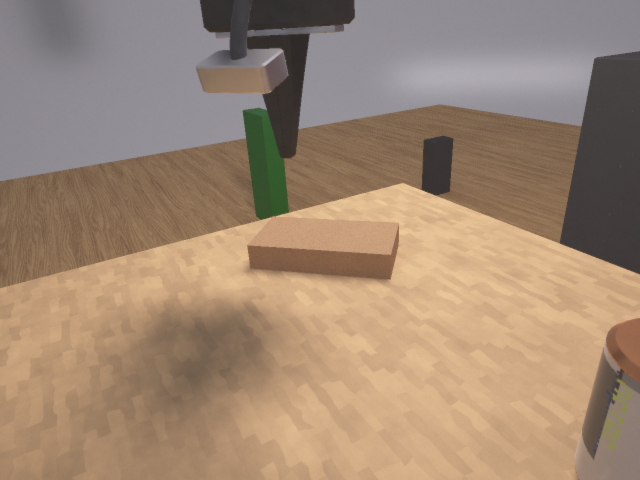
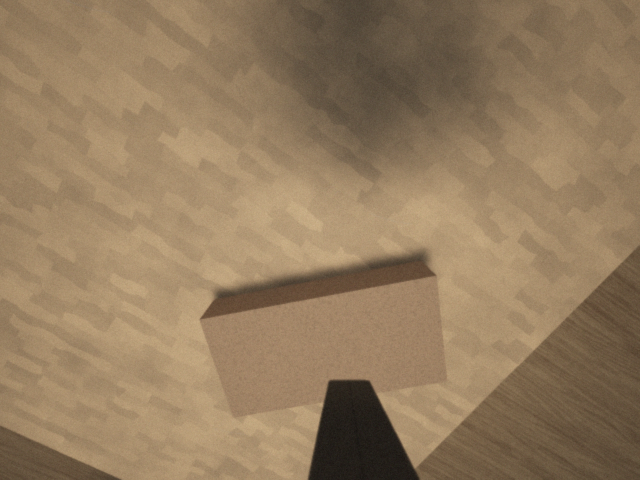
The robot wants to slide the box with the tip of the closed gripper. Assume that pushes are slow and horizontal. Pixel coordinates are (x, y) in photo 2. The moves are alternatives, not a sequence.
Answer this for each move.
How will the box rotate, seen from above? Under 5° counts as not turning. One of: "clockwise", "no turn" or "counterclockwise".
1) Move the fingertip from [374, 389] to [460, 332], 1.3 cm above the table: counterclockwise
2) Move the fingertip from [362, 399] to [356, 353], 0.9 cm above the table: counterclockwise
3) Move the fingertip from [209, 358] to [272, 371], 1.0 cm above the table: counterclockwise
